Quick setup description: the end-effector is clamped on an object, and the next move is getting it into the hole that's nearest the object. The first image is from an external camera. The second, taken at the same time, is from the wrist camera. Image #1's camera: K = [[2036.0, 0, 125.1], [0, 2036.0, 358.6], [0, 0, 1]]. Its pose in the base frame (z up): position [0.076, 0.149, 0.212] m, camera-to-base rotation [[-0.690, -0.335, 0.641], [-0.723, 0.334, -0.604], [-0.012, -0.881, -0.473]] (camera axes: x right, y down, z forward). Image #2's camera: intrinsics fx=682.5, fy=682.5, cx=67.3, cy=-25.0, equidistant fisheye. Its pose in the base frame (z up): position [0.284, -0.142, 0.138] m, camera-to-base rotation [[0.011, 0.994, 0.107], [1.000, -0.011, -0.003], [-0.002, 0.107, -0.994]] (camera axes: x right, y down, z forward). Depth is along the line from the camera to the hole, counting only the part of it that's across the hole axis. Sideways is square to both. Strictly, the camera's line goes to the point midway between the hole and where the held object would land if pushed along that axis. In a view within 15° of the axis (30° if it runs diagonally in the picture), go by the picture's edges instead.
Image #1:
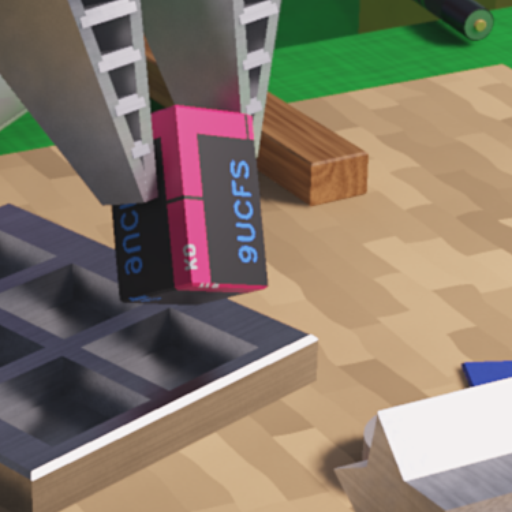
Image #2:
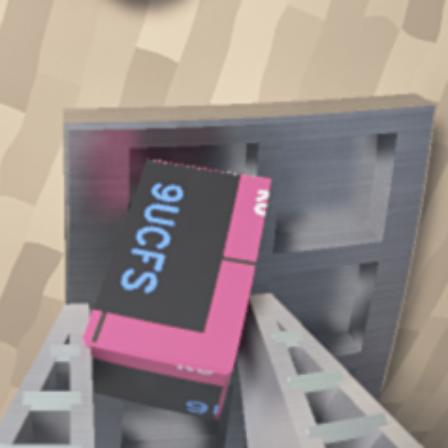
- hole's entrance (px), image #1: (169, 347)
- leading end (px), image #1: (194, 296)
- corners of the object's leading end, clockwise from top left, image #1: (123, 302), (192, 286), (264, 289), (195, 305)
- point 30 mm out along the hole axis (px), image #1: (169, 217)
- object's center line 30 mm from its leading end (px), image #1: (180, 152)
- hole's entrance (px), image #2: (192, 205)
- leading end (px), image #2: (205, 204)
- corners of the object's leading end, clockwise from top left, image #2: (151, 159), (267, 178), (254, 243), (152, 225)
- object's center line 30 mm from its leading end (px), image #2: (165, 348)
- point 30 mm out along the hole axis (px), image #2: (222, 279)
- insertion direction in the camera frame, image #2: [0.00, -0.11, 0.99]
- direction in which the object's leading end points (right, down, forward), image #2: [0.33, -0.55, 0.77]
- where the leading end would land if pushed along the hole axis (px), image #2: (192, 174)
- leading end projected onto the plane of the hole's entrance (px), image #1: (194, 357)
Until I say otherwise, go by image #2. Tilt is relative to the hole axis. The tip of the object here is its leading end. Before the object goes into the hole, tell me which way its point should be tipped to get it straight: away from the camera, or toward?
Away
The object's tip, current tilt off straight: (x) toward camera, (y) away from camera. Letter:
x
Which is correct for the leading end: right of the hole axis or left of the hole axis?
right
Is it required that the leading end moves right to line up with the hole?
no
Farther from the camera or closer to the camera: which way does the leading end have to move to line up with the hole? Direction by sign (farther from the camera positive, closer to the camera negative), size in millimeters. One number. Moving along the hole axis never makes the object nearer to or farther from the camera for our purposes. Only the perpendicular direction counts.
6.5
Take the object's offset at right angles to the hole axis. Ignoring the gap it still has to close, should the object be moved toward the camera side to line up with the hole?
No
